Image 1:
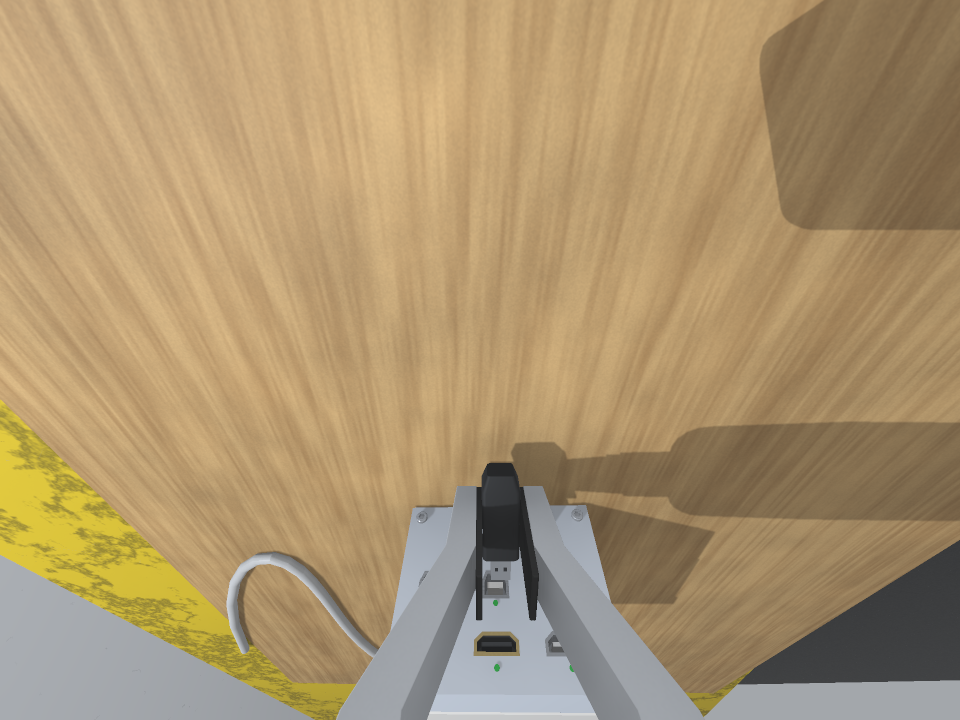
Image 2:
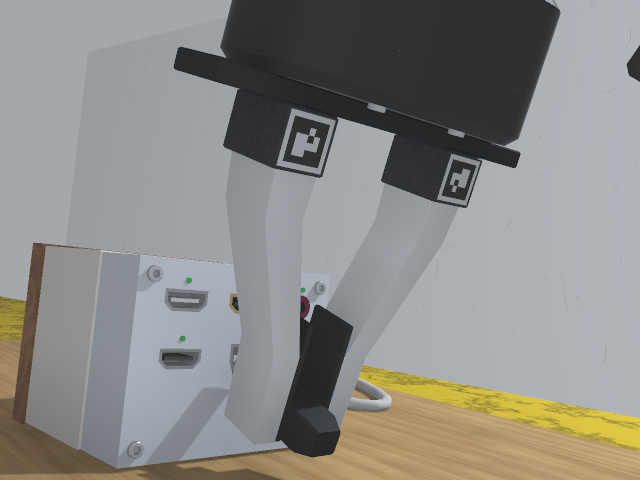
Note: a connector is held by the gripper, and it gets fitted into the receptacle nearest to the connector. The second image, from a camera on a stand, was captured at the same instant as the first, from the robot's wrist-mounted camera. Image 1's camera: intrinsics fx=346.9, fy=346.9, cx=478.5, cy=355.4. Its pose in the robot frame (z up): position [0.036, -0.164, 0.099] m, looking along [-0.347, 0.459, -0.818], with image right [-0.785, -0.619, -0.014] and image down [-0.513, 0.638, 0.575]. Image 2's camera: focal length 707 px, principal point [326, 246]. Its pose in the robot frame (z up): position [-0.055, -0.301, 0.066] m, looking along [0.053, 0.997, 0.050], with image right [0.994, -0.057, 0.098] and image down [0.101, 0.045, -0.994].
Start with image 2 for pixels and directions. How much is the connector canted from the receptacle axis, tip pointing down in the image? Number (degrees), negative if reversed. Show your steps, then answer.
Tip at [241, 368]
30 mm back along its center line: [289, 411]
If it were straight, that would be at [297, 382]
The difference has a component of 30.0 px down in the image
At about 3.14 px/mm, that's 30.0 / 3.14 = 9.6 mm
Its back end leans asin(9.6 / 30) = 19° that way, so its tip points up in the image
=> -19
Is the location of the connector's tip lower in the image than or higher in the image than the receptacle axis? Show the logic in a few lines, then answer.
Tip at [241, 368], receptacle at [242, 358]
Gap along the axis ≈ 3.0 mm
Pushed straight in, it lands at [236, 367]
Its miss has a component of 9.7 px down in the image
Scale that way ≈ 2.82 px/mm
Offset = 9.7 / 2.82 = 3.4 mm
=> Lower
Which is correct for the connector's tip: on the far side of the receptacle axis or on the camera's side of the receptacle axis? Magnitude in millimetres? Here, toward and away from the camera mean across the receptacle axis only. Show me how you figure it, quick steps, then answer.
Image 2: tip at [241, 368], receptacle at [242, 358]
Image 1: tip at [500, 572], receptacle at [495, 583]
Let g be the gap along the axis, d the offset away from image 2's camera, and s the offset downward in image 2
s ≈ 3.4 mm
In image 2 it looks 0.6 mm out along the axis: 0.63 g + 0.78 d - 0.01 s = 0.6
In image 1 it looks 2.4 mm across the axis (right is positive): -0.97 d + 0.23 s = 2.4
Solving: g = 3.1 mm, d = -1.7 mm
=> Camera's side, 1.7 mm
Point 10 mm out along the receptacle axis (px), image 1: [494, 572]
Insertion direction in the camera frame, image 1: [0.05, 0.82, 0.57]
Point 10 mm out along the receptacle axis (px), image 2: [259, 362]
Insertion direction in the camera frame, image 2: [-0.70, -0.03, 0.72]
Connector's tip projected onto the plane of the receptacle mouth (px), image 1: [500, 575]
